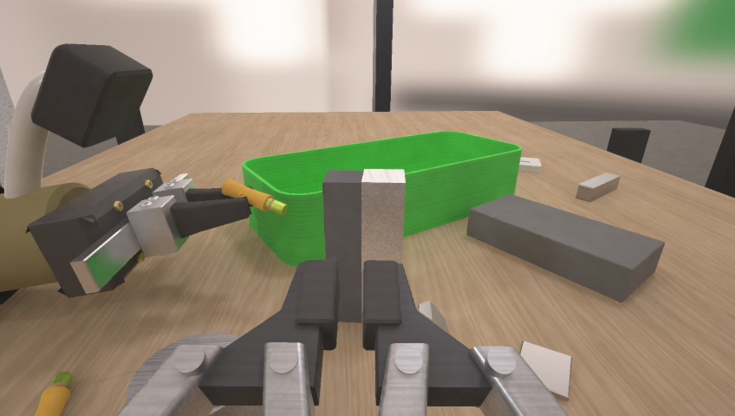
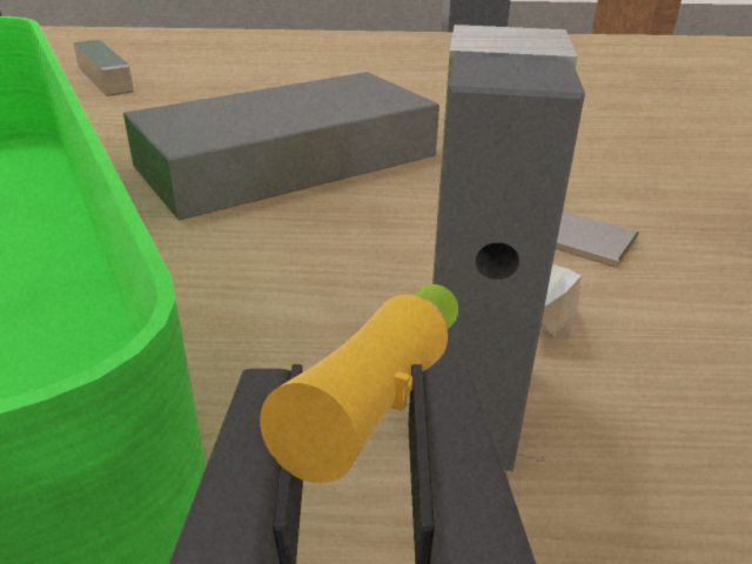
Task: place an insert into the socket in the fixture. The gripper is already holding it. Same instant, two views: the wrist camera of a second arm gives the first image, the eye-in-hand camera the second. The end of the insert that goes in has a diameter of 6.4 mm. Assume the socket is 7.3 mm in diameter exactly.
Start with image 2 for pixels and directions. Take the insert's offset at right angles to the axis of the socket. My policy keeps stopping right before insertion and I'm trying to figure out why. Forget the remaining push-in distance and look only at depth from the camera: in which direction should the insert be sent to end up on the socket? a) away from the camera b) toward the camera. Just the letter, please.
a
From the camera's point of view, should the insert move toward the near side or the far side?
Toward the far side.
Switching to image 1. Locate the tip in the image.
(284,210)
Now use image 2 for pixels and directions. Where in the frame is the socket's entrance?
(497,261)
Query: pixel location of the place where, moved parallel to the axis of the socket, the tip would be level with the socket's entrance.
(445,223)
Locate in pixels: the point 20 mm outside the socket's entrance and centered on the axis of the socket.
(499,333)
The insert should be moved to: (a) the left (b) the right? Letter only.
b
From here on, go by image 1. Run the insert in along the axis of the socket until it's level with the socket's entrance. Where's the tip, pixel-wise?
(329,211)
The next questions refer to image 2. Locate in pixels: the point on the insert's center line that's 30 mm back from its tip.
(337,403)
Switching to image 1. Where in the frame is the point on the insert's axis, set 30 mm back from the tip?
(236,190)
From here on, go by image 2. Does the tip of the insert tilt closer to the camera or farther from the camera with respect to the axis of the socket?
farther
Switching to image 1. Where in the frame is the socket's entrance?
(327,229)
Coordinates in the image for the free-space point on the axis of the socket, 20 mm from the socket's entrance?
(288,228)
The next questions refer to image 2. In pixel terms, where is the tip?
(435,306)
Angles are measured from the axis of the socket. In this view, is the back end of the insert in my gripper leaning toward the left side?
Yes
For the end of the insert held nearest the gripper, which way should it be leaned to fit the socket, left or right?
right
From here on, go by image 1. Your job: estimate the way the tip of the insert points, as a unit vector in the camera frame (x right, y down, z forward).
[0.92, 0.36, -0.18]
